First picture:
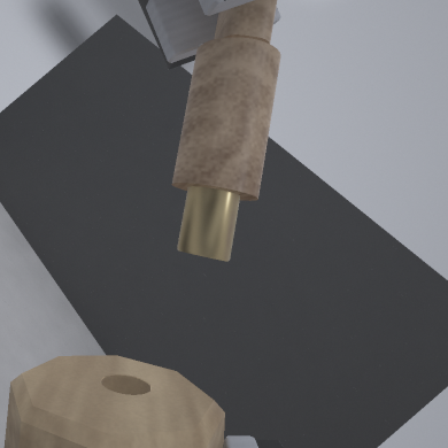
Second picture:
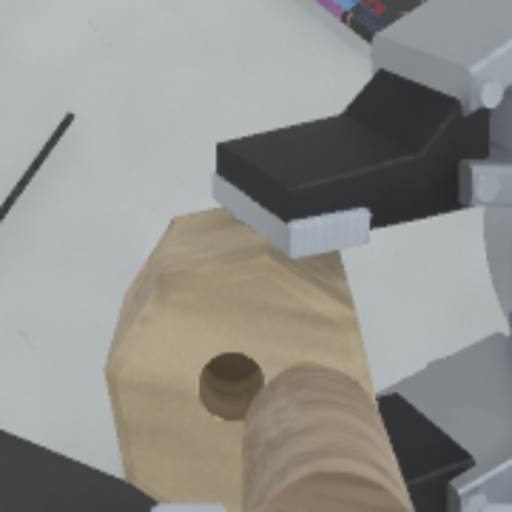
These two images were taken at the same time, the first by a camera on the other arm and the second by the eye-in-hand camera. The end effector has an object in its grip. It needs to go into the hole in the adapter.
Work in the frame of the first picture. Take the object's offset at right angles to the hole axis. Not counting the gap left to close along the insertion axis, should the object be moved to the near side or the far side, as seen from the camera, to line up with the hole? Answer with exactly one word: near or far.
far
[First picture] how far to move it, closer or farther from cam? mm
farther, 5.7 mm
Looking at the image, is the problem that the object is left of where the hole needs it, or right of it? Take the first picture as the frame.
It's right of it.
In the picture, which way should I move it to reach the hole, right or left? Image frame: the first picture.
left
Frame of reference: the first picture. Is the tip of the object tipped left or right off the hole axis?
Left
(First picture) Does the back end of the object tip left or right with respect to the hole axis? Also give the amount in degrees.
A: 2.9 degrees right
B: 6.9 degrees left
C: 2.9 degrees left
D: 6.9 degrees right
D
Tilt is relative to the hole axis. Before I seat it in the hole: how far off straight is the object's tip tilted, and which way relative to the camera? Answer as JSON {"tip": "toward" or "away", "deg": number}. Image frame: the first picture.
{"tip": "toward", "deg": 2.1}
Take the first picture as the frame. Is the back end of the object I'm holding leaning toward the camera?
No.
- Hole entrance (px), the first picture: [125, 383]
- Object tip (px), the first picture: [202, 255]
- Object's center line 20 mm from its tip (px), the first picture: [221, 147]
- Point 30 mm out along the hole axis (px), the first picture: [136, 226]
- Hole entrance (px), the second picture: [231, 387]
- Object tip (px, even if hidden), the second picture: [306, 402]
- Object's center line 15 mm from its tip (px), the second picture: [316, 455]
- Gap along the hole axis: 25.9 mm
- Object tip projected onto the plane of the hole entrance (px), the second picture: [294, 310]
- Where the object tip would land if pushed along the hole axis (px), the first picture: [194, 408]
